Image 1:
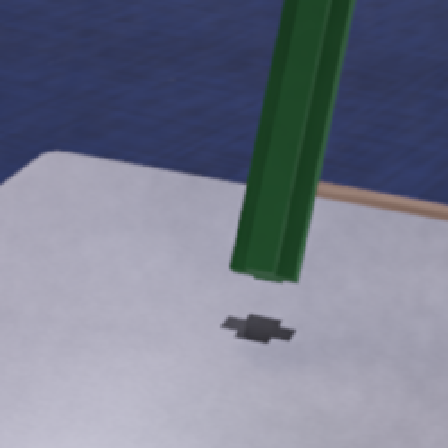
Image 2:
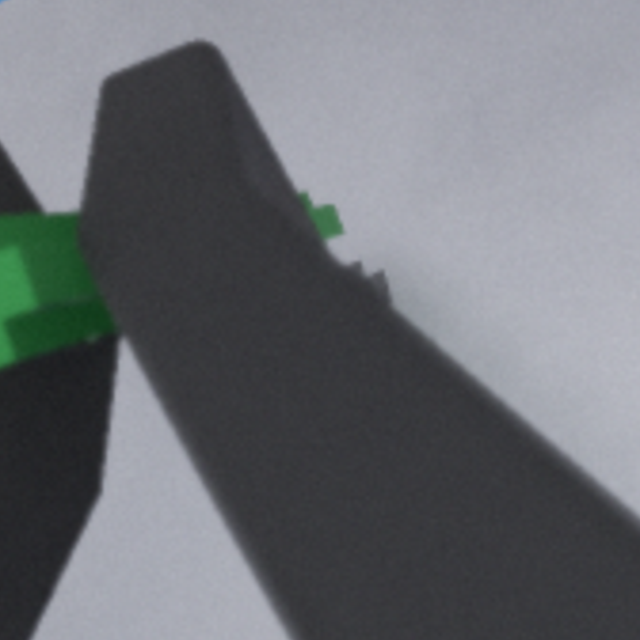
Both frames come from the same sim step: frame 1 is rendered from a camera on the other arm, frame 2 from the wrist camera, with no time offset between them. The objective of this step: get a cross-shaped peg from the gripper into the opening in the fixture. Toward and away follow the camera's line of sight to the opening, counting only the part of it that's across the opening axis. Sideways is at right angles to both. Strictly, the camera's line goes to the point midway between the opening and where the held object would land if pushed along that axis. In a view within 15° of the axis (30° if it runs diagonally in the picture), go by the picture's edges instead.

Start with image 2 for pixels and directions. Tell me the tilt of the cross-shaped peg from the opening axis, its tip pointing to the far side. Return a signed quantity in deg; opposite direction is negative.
26
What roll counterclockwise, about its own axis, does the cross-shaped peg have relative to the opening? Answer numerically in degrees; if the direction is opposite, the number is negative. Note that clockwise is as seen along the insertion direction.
-1
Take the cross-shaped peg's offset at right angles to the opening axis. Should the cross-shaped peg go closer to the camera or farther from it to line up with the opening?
Closer
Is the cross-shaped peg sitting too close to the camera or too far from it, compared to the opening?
Too far
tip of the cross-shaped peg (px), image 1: (263, 275)
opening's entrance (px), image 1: (258, 328)
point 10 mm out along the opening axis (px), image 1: (270, 245)
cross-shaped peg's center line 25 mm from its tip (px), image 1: (308, 53)
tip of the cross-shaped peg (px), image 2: (305, 231)
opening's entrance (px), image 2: (351, 300)
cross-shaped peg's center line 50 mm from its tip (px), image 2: (138, 265)
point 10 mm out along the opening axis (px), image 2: (314, 262)
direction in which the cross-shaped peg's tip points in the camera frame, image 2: [0.18, 0.05, 0.98]
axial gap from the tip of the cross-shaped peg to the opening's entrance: 8.0 mm
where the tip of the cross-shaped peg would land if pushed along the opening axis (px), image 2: (336, 262)
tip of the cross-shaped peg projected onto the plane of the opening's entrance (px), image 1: (254, 343)
